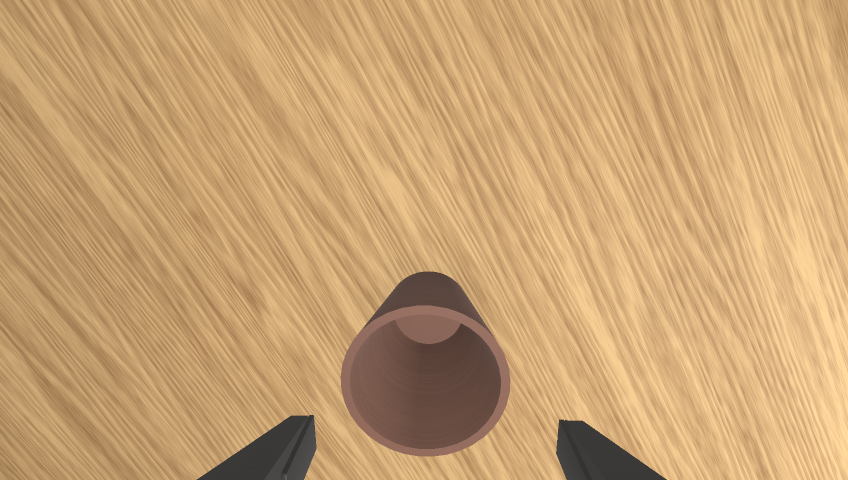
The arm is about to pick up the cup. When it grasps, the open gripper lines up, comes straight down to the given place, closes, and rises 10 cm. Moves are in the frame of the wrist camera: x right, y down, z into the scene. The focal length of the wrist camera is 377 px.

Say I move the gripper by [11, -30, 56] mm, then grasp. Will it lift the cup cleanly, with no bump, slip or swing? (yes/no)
no
